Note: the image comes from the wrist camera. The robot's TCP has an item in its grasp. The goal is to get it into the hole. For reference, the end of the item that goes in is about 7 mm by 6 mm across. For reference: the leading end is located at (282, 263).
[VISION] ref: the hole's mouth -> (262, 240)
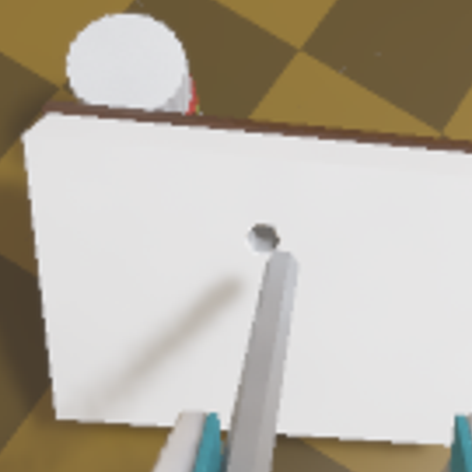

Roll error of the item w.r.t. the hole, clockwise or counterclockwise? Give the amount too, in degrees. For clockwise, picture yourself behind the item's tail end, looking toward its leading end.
Hard to tell from this view: somewhere between 19° clockwise and 10° counterclockwise. I'd look again from closer, or from another side.

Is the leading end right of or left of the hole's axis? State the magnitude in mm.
5.0 mm right

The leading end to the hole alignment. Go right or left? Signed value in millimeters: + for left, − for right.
5.0

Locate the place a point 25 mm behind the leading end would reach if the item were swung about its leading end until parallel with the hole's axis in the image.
(273, 322)

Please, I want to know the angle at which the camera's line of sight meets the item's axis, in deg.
26

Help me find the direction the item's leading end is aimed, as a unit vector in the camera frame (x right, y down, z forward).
[-0.01, -0.52, 0.85]

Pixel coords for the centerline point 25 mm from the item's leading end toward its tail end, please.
(271, 322)

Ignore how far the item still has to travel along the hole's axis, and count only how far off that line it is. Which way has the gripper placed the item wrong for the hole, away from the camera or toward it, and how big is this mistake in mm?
Toward the camera, 1.9 mm.

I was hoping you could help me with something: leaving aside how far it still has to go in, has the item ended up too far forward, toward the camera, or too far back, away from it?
forward

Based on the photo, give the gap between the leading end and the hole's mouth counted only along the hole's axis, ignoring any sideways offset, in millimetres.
13.9
